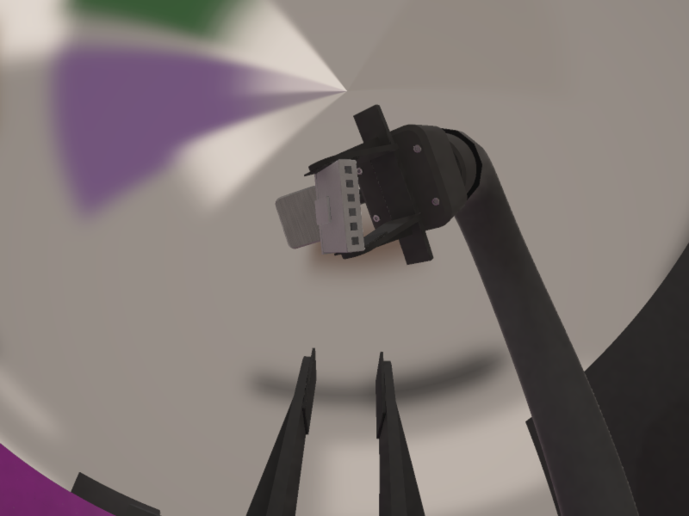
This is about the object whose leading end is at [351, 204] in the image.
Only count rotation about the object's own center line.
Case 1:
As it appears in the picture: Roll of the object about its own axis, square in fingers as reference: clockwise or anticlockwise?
clockwise
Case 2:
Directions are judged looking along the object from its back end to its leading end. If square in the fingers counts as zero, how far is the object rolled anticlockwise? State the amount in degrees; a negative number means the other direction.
+16
